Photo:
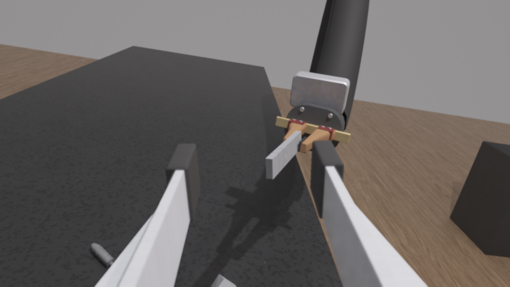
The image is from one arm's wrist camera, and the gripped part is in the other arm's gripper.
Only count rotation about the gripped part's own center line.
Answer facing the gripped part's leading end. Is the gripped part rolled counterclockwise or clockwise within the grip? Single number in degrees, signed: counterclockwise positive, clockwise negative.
11

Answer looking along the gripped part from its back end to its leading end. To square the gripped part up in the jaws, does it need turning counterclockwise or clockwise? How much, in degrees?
11° counterclockwise

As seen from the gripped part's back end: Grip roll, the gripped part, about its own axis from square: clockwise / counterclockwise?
clockwise
